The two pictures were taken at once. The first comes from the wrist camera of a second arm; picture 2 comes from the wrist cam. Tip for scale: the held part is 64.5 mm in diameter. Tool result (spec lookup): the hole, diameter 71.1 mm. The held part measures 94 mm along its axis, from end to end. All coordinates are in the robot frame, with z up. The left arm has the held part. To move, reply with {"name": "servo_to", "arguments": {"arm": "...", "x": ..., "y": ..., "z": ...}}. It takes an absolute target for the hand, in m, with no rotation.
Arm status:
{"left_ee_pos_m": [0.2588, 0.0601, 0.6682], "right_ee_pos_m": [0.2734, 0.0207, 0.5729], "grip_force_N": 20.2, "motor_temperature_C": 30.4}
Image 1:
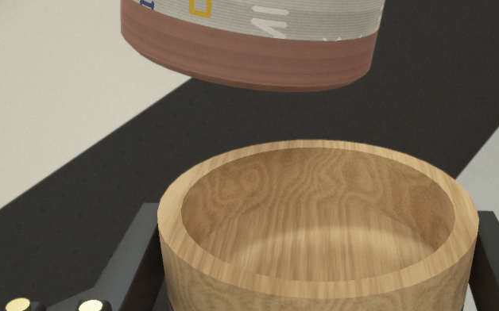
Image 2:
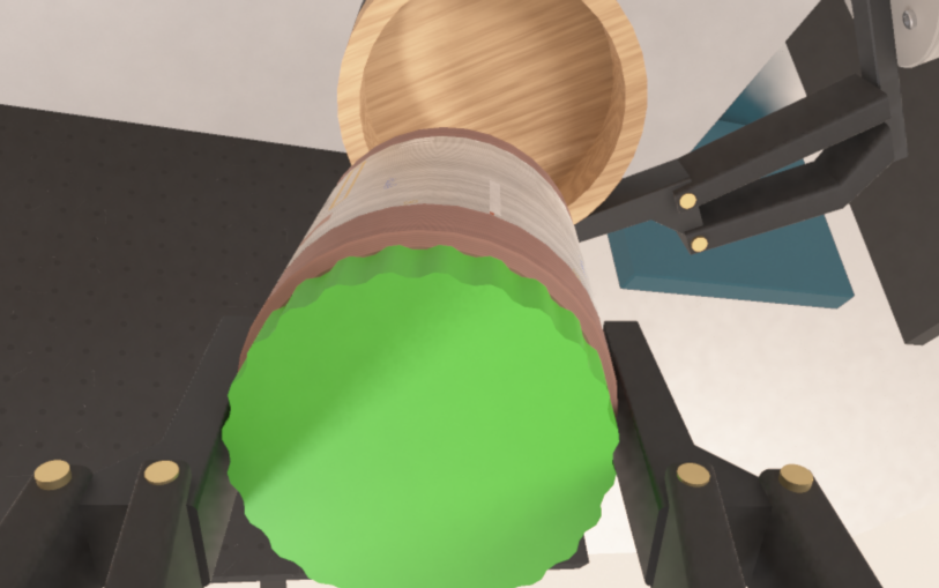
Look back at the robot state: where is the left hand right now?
[0.2588, 0.0601, 0.6682]
